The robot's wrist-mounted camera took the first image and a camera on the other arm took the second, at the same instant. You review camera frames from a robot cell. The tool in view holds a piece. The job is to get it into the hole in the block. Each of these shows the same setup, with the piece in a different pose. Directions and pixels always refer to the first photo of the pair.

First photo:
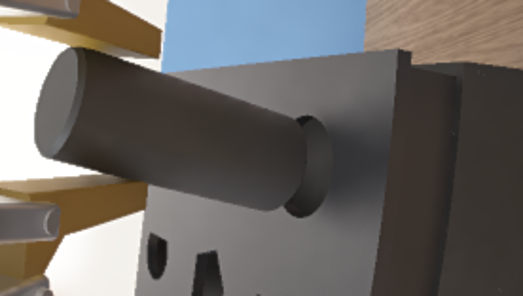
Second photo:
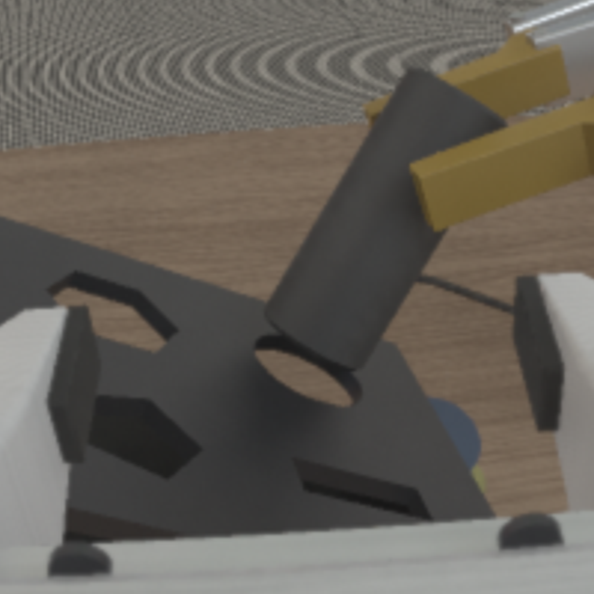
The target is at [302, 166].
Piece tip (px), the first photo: [276, 163]
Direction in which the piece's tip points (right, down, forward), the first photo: [0.87, 0.27, 0.42]

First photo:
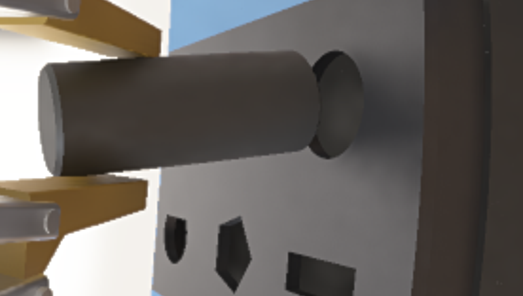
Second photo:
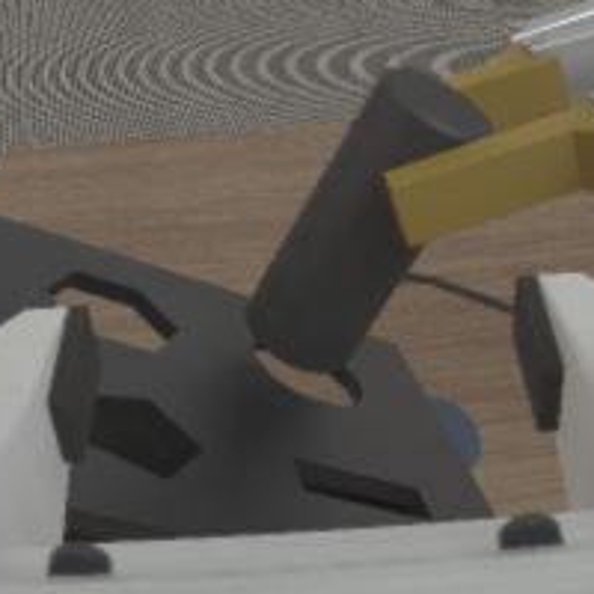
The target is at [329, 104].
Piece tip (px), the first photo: [295, 100]
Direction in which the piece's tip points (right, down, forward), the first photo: [0.96, -0.07, 0.28]

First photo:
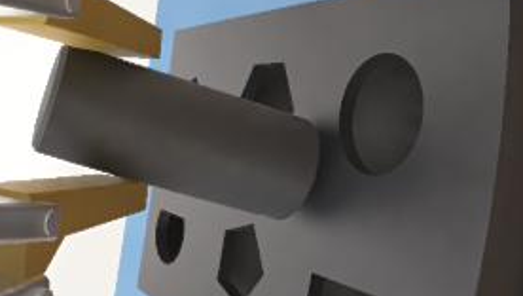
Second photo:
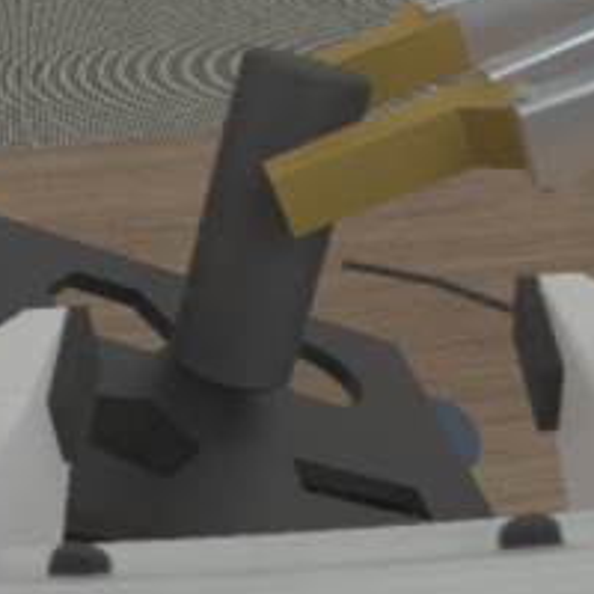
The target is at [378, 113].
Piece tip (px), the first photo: [294, 170]
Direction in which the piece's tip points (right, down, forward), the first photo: [0.94, 0.29, 0.18]
